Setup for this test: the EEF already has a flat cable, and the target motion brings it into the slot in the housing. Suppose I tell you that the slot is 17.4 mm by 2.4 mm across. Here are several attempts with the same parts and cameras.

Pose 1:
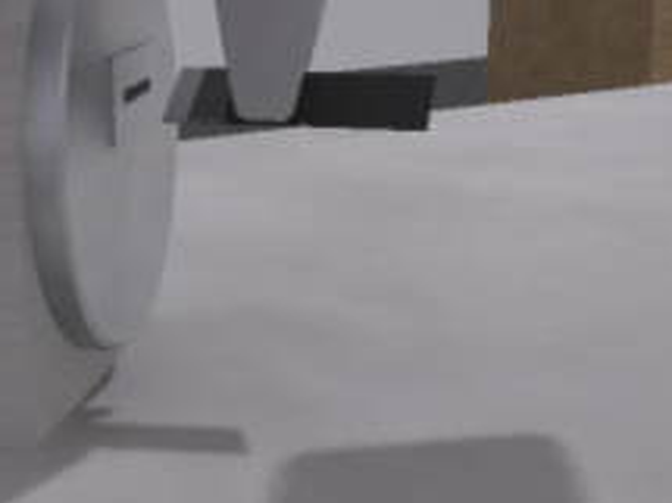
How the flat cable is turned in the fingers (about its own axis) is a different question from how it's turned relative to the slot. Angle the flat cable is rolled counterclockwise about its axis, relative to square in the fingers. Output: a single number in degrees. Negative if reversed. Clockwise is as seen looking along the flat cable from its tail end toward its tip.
24

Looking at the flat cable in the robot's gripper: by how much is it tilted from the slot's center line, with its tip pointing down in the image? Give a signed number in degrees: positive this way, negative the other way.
-2

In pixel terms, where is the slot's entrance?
(138, 91)

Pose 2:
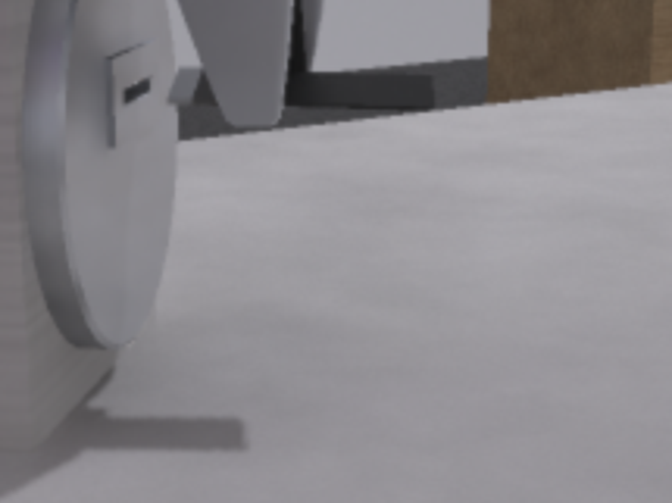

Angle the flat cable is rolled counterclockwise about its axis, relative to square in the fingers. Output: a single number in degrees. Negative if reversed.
0

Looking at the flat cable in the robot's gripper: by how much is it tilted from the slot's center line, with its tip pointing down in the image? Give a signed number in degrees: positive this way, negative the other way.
-1

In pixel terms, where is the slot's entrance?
(138, 91)

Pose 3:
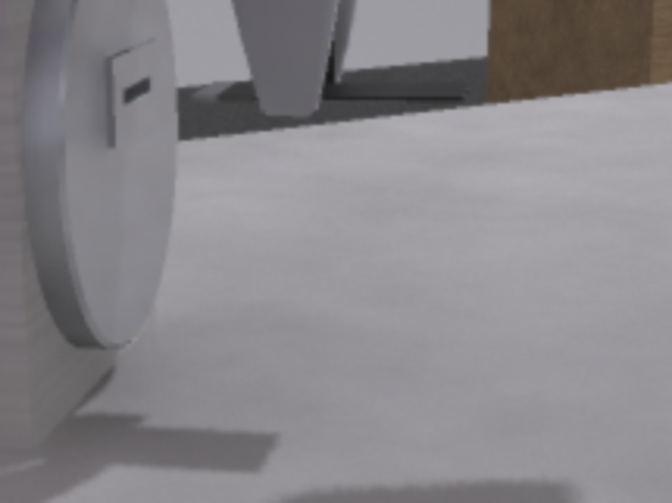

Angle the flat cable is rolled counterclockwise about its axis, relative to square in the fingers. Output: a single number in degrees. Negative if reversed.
0

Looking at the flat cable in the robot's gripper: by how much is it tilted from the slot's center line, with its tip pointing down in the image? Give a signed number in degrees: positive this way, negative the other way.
0

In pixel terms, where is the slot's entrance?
(138, 91)

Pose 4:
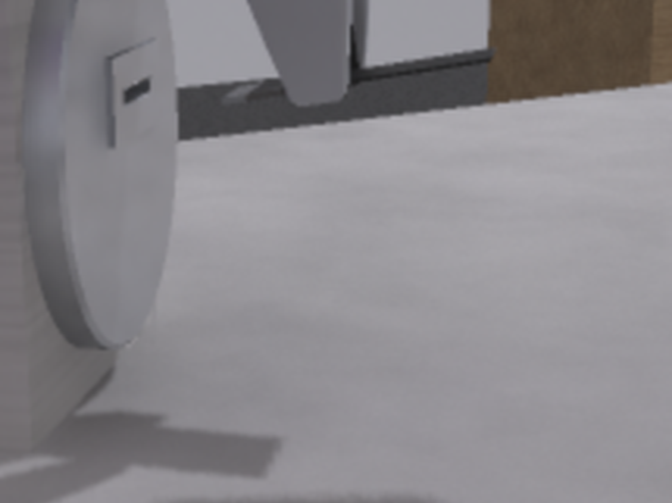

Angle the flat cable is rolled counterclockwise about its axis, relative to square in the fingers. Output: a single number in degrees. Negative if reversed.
0

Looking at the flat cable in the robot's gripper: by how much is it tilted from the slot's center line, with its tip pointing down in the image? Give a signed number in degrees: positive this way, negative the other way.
9

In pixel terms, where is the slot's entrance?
(138, 91)

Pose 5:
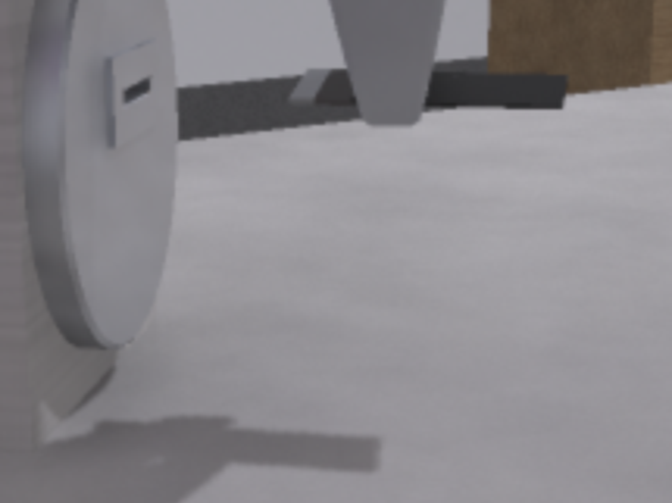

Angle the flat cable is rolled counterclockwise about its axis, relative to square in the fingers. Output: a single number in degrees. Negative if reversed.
-1

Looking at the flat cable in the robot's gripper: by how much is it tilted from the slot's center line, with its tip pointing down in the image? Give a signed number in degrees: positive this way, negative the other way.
-1

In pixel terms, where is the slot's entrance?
(138, 91)

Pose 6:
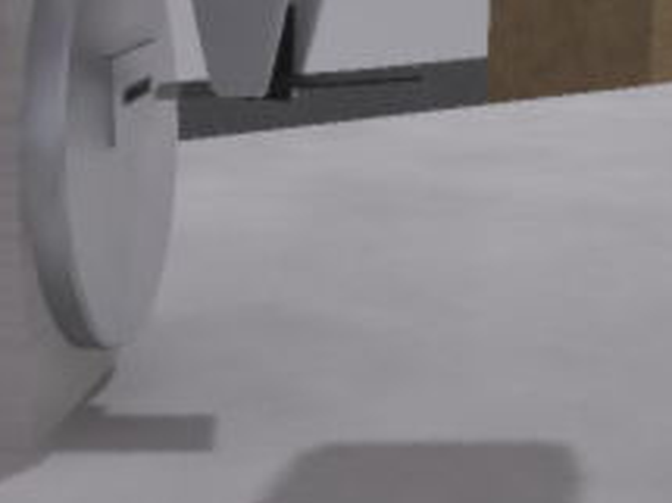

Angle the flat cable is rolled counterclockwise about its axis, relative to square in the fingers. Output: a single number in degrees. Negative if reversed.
10

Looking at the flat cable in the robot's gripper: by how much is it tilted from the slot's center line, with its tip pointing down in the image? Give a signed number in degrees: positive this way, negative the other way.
4

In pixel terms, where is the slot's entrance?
(138, 91)

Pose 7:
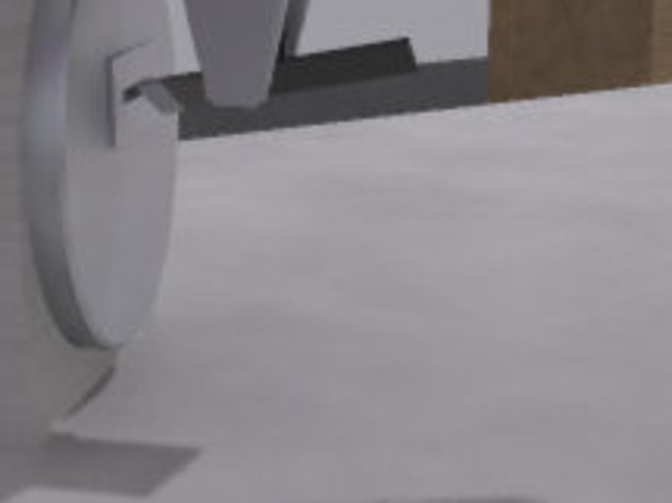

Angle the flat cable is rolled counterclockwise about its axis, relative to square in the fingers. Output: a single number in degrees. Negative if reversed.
-24

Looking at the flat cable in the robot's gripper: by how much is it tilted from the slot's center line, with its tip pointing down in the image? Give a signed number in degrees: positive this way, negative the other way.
9

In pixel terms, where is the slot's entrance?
(138, 91)

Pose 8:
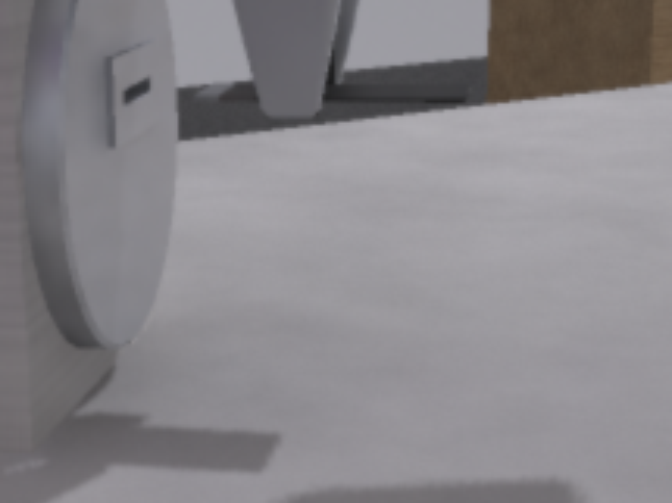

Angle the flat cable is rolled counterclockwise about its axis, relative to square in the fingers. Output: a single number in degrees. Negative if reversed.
0

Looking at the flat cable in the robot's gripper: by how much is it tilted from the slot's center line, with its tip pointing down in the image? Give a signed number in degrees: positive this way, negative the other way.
0

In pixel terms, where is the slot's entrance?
(138, 91)
